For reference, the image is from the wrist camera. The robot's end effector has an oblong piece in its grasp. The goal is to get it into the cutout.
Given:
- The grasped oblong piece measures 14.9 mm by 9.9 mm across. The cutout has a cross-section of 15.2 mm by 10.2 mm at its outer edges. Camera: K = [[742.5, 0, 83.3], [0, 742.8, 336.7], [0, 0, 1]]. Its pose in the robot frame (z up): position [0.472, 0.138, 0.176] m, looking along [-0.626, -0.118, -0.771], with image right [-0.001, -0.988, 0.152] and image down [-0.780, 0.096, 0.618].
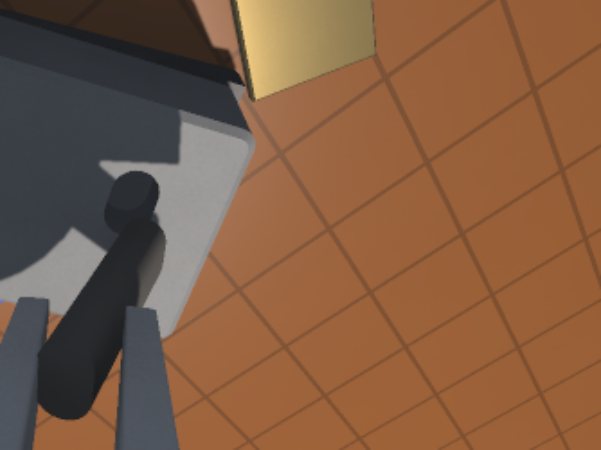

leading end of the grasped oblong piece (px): (142, 250)
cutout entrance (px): (131, 203)
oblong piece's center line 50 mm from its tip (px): (67, 375)
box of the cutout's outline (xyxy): [104, 170, 159, 235]
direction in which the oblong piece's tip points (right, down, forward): [0.30, -0.50, 0.81]
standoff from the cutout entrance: 3 mm
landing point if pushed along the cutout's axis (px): (141, 243)
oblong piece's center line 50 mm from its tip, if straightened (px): (156, 403)

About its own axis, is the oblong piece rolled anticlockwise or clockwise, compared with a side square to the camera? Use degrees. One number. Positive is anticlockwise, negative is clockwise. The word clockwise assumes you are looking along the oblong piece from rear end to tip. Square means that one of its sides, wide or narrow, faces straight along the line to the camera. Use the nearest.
21

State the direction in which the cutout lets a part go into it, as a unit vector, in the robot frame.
[-0.05, -0.17, -0.98]

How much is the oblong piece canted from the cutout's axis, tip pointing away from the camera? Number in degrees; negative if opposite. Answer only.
6

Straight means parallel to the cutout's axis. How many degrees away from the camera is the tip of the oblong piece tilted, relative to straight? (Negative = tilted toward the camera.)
6°

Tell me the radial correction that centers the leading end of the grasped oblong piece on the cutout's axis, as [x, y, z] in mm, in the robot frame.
[9.4, 2.4, -0.9]

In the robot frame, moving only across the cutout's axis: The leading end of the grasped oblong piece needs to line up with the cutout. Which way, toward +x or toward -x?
+x

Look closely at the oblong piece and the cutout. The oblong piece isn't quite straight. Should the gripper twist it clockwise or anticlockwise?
clockwise

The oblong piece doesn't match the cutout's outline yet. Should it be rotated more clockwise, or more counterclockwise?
It should be rotated more clockwise.

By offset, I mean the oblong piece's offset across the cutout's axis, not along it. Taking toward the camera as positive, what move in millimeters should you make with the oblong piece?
10 mm

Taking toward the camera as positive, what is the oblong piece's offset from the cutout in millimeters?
-10 mm

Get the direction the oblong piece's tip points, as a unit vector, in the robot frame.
[-0.12, -0.44, -0.89]

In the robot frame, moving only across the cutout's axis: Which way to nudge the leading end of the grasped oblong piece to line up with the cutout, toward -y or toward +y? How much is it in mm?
+y, 2 mm
